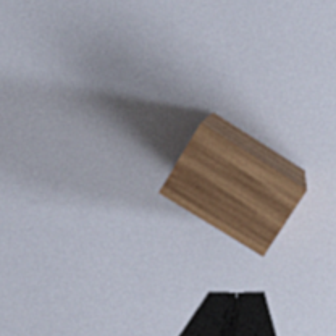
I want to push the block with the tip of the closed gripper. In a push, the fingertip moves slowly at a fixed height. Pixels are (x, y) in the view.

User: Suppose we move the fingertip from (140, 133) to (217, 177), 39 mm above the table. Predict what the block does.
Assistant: It slides along with almost no turn.
